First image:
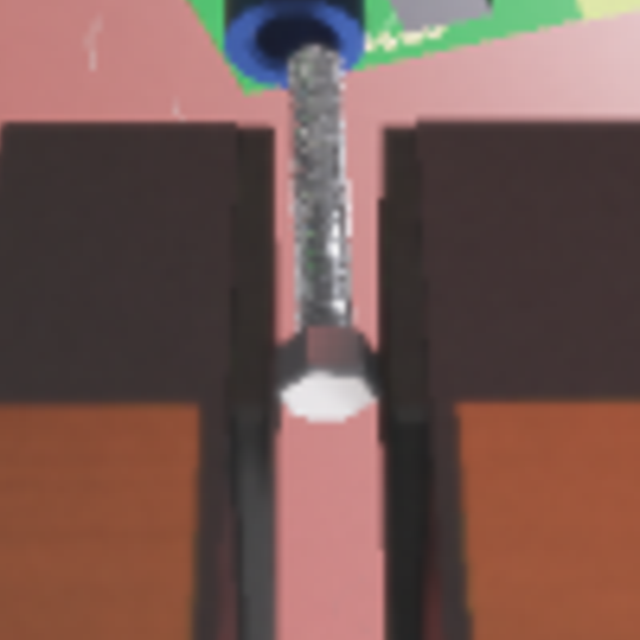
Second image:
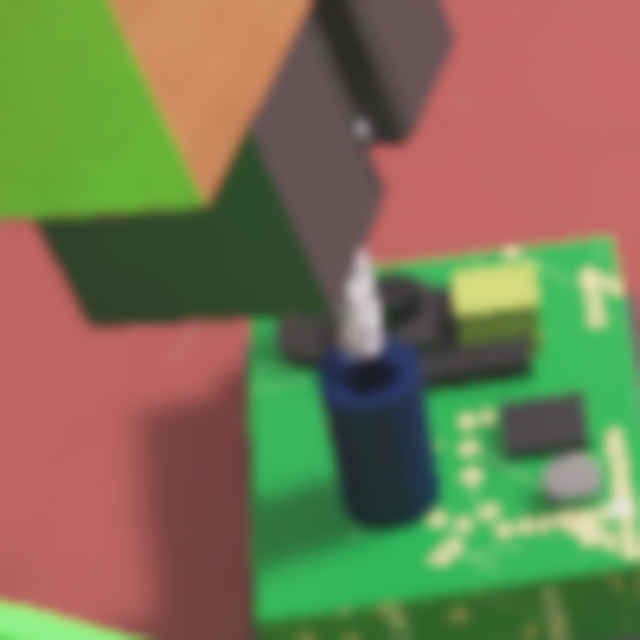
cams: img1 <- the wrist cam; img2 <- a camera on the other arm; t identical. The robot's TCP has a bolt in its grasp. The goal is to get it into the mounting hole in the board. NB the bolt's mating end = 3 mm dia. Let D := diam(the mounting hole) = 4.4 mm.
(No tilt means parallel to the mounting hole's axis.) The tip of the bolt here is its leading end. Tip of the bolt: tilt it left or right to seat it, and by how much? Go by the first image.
Right by 2°
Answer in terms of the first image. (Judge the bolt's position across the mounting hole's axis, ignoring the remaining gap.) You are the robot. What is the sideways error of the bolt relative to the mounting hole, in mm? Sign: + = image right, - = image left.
+1 mm
